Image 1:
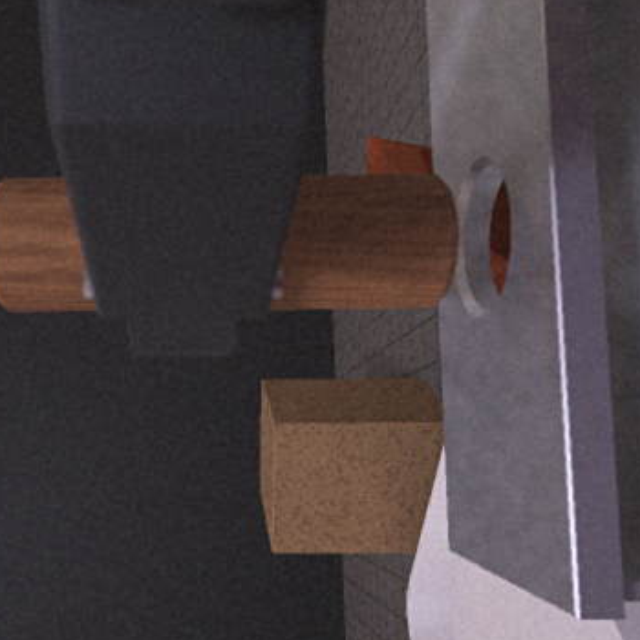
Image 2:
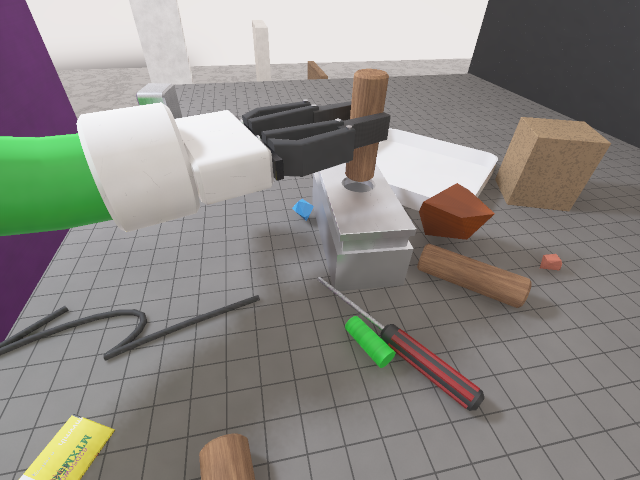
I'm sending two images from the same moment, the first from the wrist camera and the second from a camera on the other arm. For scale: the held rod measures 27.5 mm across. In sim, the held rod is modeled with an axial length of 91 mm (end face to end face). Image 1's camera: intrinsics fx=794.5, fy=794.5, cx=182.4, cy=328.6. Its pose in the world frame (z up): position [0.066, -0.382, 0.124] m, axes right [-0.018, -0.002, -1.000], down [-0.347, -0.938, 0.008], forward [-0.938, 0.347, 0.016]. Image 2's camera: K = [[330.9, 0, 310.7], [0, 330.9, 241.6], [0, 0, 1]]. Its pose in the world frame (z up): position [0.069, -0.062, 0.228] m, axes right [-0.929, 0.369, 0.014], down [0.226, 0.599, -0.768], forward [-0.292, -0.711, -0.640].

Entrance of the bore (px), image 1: (479, 238)
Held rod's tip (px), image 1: (439, 241)
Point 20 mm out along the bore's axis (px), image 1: (381, 239)
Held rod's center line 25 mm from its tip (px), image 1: (317, 242)
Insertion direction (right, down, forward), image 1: [1.00, -0.01, -0.02]
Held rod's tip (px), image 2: (359, 175)
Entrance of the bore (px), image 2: (358, 183)
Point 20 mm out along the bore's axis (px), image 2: (360, 164)
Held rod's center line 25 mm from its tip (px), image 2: (362, 151)
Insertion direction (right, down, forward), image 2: [-0.01, 0.77, 0.64]
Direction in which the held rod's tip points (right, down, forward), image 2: [-0.01, 0.77, 0.64]
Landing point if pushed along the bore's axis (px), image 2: (358, 183)
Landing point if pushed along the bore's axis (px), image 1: (479, 241)

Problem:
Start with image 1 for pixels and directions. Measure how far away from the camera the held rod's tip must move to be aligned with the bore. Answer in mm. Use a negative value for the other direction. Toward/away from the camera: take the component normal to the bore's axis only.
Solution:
0

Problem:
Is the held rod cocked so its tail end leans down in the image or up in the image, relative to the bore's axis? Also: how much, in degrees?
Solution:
0.0°
